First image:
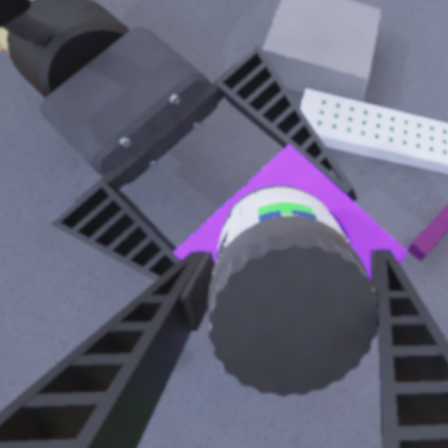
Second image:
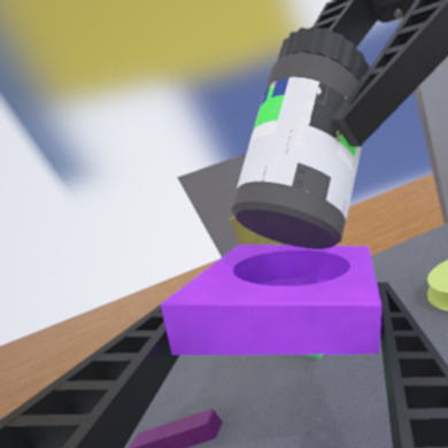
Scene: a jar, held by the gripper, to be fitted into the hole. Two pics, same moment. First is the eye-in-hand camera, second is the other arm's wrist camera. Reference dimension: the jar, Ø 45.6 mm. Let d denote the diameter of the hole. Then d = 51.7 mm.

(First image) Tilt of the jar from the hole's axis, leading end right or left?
left
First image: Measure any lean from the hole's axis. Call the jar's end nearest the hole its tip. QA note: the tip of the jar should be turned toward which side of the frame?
Right
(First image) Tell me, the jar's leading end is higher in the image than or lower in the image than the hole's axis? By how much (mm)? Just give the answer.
4.3 mm higher
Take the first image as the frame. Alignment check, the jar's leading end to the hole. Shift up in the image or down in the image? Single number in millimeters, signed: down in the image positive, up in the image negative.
4.3
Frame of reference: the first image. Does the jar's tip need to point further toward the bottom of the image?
Yes
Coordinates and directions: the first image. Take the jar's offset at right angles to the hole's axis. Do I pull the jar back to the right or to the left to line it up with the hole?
right
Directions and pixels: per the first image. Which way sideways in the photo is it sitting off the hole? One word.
left
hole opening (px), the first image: [295, 254]
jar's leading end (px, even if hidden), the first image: [280, 237]
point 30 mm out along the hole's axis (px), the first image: [282, 240]
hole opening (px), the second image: [293, 265]
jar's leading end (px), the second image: [287, 232]
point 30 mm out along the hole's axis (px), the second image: [289, 197]
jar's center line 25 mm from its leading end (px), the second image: [300, 178]
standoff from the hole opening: 16.4 mm
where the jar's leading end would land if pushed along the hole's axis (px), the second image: [290, 269]
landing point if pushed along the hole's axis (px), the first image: [287, 245]
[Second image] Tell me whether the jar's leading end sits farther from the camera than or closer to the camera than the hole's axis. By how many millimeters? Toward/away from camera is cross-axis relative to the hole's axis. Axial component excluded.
5.3 mm closer
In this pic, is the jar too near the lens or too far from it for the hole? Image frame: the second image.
Too near
